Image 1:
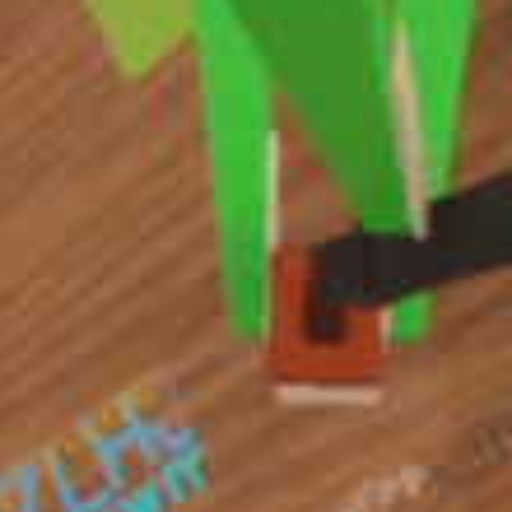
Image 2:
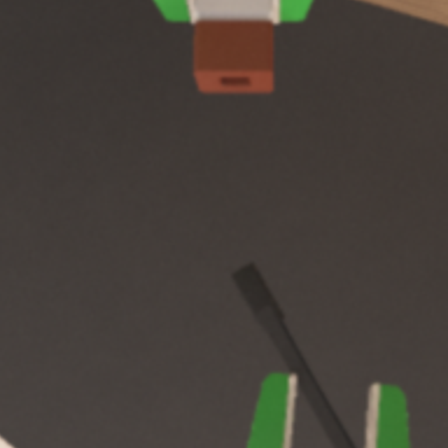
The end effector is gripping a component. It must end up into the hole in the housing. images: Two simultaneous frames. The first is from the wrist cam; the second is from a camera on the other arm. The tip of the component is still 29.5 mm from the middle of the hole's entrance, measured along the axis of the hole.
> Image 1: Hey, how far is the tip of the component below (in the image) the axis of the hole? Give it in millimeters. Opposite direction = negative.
2

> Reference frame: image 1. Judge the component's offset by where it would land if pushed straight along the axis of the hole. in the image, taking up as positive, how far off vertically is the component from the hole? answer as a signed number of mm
-2 mm

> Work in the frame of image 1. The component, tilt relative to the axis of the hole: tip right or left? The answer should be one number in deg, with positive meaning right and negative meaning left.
-30
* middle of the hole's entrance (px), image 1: (324, 313)
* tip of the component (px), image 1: (327, 277)
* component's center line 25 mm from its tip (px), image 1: (482, 228)
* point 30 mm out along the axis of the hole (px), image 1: (315, 257)
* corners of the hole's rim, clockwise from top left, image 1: (302, 282), (346, 283), (346, 344), (301, 343)
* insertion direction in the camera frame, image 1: [-0.11, 0.02, 0.99]
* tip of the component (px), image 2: (241, 268)
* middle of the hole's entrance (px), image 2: (235, 82)
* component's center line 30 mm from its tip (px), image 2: (338, 436)
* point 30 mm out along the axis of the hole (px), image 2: (234, 271)
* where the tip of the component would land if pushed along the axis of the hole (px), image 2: (242, 84)
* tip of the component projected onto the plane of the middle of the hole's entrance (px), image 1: (334, 329)

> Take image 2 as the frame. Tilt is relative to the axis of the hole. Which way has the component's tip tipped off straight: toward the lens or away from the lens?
Away from the lens, by 2°.

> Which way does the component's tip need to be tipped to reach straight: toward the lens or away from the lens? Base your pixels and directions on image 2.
Toward the lens, by 2°.
